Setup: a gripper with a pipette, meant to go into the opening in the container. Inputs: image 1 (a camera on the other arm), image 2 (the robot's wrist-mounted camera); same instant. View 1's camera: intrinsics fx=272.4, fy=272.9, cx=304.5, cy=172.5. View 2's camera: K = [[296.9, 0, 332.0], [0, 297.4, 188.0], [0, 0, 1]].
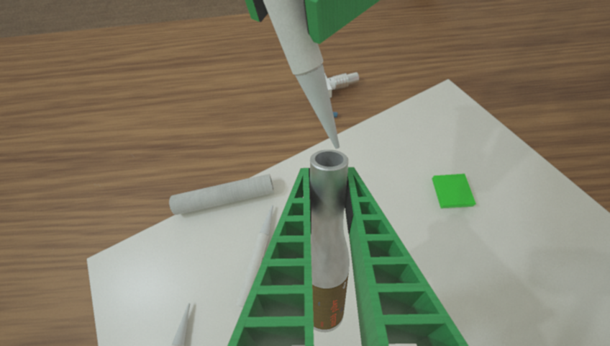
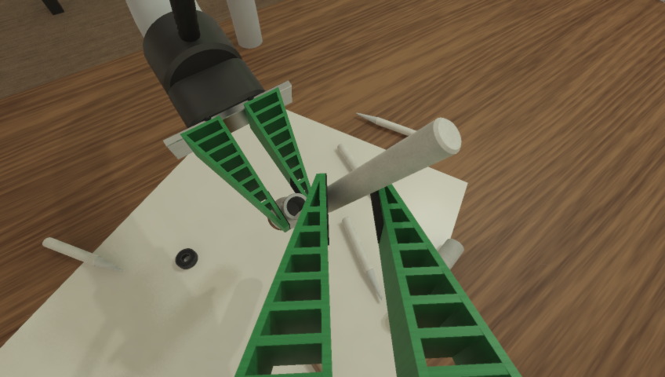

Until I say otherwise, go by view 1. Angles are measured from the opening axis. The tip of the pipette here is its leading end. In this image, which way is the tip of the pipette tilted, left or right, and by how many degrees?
Right, 20 degrees
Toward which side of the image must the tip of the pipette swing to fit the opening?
Left
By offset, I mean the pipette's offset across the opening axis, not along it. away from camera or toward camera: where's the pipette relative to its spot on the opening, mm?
away from camera, 6.1 mm
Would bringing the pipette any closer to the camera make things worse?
No
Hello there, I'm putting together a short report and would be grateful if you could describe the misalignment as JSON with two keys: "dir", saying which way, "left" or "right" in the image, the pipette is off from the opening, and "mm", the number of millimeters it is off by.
{"dir": "right", "mm": 3.5}
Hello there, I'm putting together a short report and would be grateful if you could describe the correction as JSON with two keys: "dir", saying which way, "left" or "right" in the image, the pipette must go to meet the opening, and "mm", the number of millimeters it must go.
{"dir": "left", "mm": 3.5}
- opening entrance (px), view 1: (329, 158)
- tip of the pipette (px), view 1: (337, 147)
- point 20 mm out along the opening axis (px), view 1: (330, 116)
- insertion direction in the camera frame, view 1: [0.02, 0.82, 0.58]
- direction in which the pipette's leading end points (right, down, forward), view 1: [0.36, 0.76, 0.54]
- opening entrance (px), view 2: (296, 206)
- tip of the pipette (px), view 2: (296, 217)
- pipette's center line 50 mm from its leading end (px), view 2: (338, 194)
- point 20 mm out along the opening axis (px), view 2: (301, 203)
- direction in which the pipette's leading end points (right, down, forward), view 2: [-0.51, 0.30, 0.81]
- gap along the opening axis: 2.4 mm
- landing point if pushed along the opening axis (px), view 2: (295, 217)
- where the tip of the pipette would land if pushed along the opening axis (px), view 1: (337, 152)
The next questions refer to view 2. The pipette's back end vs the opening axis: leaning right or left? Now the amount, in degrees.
right, 17 deg
